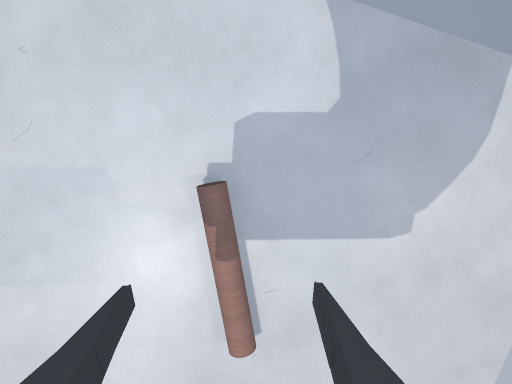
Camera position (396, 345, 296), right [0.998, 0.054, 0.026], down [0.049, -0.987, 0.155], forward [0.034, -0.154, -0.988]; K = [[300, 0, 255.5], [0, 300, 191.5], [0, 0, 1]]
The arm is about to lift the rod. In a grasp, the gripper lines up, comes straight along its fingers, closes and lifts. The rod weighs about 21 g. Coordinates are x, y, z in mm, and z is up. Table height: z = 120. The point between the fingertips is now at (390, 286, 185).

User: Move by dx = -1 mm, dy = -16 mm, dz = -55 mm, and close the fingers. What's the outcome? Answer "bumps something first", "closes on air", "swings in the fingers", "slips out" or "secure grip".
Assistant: secure grip

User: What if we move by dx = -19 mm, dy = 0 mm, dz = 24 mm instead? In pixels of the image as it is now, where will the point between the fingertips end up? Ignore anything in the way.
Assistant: (157, 329)

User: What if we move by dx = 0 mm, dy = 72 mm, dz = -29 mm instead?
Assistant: (234, 115)
